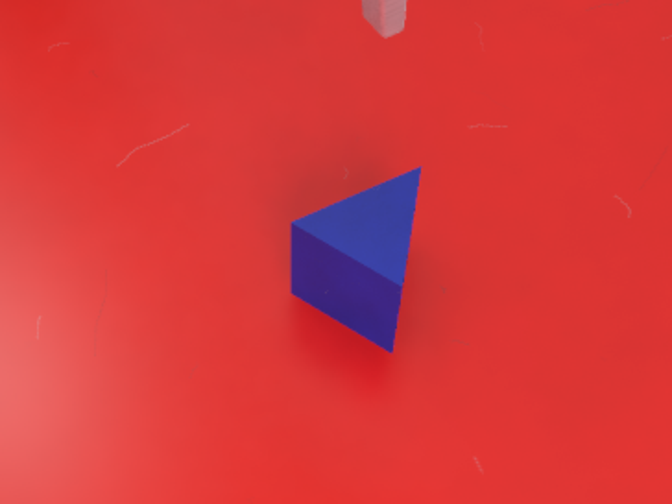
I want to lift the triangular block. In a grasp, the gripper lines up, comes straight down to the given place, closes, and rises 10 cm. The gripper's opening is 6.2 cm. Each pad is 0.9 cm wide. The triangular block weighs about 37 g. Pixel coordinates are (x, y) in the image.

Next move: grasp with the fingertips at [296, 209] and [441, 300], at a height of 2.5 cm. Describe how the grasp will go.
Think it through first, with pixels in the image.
Way in: clear.
The fingers overlap it by 1.6 cm from their tips.
Width at the pads: 3.2 cm
Once gripped, the pads press on it about 25° from head-on.
Weight: about 37 g
Center of mass: [367, 260], 0.1 cm horizontally from the middle of where it's gripped
The pads can hold that.
Answer: It's held firmly, and lifts cleanly.
